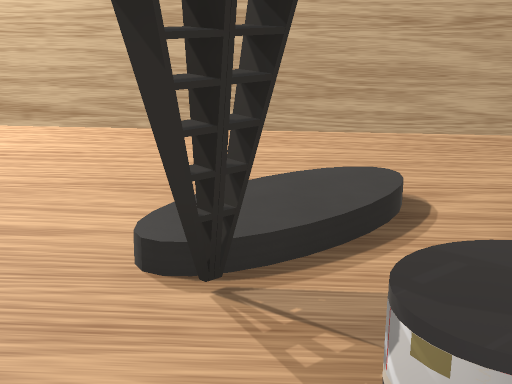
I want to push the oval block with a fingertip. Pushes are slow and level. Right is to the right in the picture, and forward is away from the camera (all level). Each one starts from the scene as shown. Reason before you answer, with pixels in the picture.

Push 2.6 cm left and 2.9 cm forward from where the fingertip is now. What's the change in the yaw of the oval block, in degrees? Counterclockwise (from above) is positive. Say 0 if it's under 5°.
Center of mass: [284, 211]
Path: [210, 278] to [155, 251]
Looking along the push, its line passes 7.7 cm left of the center of mass.
Pushing on the left turns it clockwise.
Answer: -14

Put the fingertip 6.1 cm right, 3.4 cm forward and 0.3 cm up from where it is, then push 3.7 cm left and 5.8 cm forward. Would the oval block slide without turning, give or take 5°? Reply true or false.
Center of mass: [284, 211]
Path: [355, 242] to [268, 203]
The line of the push goes through the center of mass.
That leaves almost no lever to turn it.
Answer: true

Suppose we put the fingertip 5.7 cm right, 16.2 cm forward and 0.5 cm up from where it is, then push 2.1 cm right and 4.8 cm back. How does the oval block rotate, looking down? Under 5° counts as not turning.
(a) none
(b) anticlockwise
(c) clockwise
Center of mass: [284, 211]
Path: [320, 168] to [366, 190]
Looking along the push, its line passes 5.5 cm left of the center of mass.
Pushing on the left turns it clockwise.
Answer: c
